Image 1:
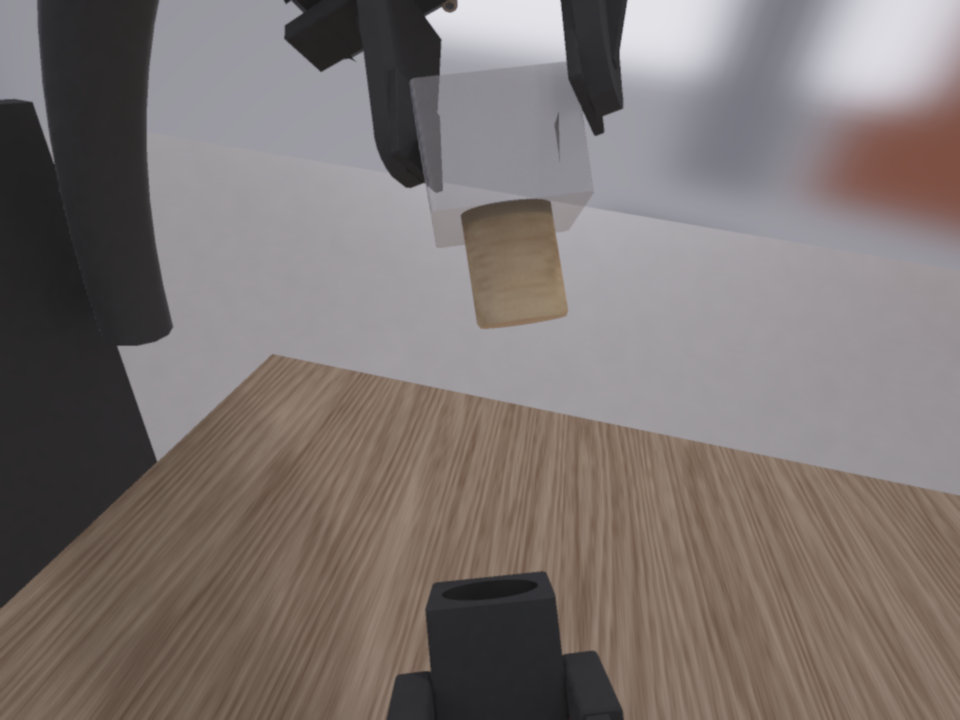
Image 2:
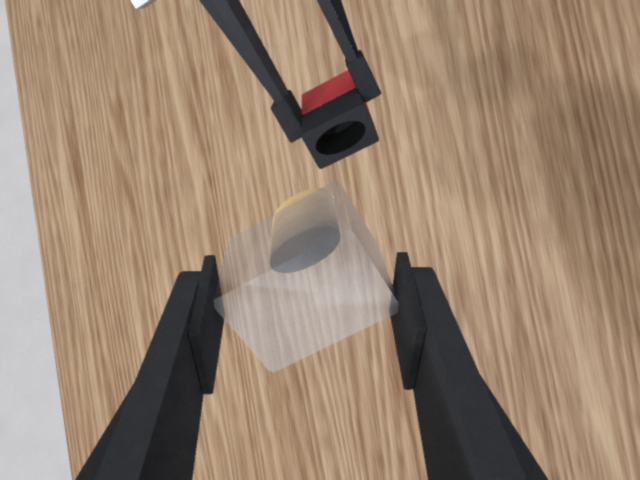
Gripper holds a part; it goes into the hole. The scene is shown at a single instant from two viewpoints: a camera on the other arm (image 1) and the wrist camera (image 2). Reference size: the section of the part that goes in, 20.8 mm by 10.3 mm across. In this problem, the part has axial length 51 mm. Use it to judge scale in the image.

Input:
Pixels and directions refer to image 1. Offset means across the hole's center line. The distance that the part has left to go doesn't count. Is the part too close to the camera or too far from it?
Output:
Too close
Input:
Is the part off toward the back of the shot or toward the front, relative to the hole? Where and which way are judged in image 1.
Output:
Toward the front
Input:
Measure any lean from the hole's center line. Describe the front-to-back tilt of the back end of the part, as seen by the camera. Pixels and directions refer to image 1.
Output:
Leaning toward the camera
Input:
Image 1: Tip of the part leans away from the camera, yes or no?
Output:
Yes
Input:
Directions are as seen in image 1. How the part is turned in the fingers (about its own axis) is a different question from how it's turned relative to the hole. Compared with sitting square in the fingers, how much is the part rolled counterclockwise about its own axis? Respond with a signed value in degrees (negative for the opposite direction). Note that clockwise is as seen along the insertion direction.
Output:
30
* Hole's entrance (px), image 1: (489, 589)
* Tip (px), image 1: (523, 321)
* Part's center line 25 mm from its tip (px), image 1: (506, 213)
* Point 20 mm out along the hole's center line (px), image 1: (480, 499)
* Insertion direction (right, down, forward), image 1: [0.10, 0.99, -0.10]
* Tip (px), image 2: (302, 207)
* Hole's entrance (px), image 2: (340, 138)
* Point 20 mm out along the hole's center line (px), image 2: (343, 157)
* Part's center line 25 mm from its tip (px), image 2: (304, 248)
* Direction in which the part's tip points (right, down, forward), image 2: [-0.05, -0.50, 0.87]
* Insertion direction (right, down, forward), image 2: [-0.03, -0.54, 0.84]
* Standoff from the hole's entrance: 59.1 mm
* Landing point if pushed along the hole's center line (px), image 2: (301, 137)
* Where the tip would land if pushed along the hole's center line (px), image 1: (554, 595)
